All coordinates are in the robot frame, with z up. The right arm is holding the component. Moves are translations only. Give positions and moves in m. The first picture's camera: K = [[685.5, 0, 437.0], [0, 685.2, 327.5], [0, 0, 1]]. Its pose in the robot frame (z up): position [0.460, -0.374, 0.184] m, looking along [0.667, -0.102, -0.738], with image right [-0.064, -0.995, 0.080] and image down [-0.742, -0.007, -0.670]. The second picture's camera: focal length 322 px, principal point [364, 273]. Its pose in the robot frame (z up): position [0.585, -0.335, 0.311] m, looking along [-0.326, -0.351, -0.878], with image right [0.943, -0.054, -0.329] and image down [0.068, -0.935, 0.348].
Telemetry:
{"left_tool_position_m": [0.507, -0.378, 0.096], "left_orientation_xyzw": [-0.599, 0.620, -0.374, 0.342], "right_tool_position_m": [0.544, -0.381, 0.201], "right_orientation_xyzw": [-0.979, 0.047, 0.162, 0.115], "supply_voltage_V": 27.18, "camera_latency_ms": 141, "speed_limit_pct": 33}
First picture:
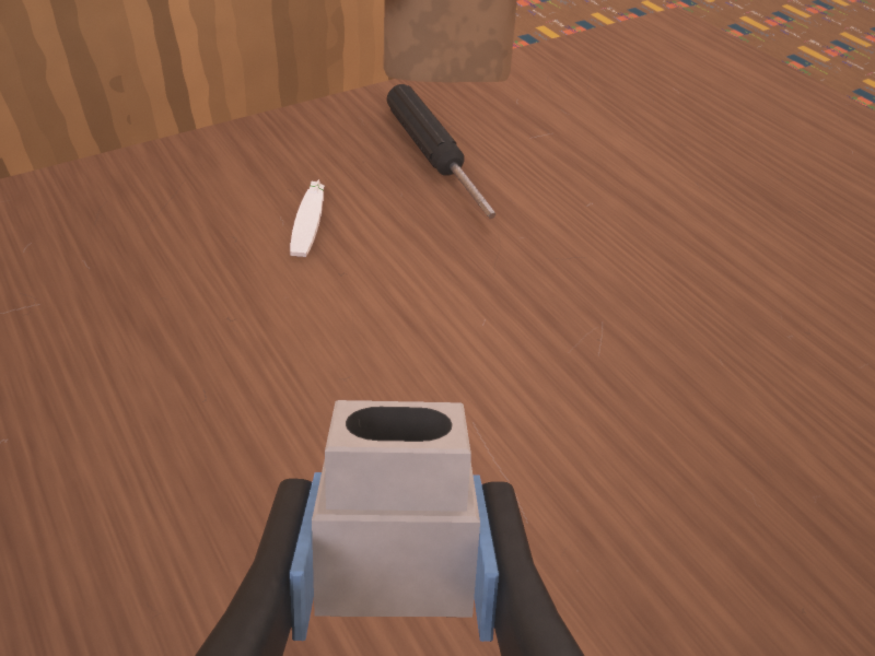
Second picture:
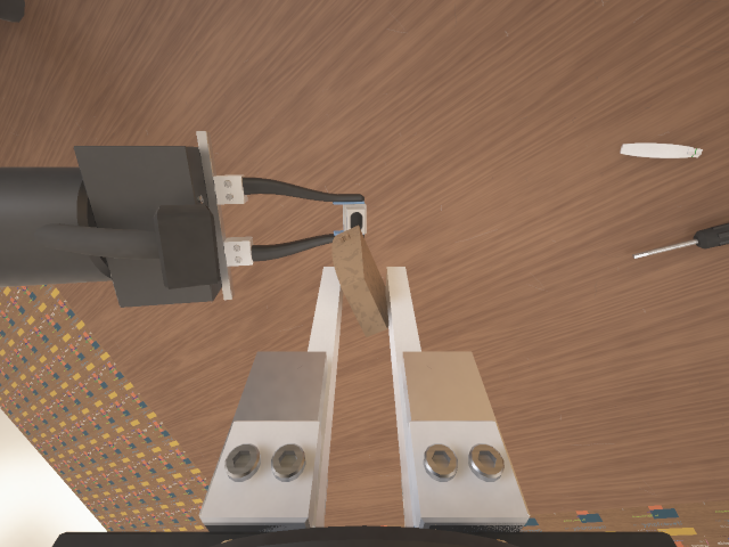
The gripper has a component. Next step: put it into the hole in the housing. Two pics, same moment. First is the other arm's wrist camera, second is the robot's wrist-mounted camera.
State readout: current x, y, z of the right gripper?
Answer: [0.544, -0.381, 0.201]
